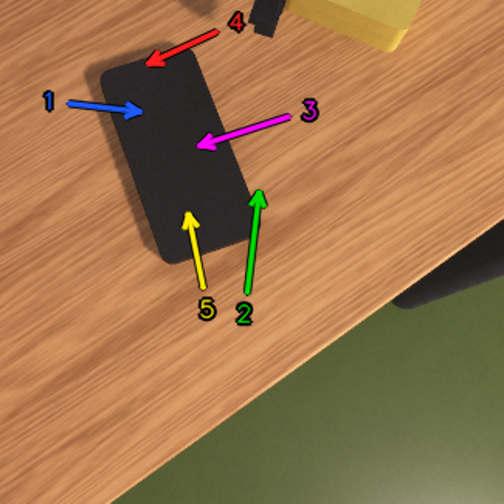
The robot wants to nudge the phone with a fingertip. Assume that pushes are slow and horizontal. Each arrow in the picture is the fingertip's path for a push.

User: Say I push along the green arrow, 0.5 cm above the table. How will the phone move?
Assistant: It slides, and turns counterclockwise by about 20° (seen from above).
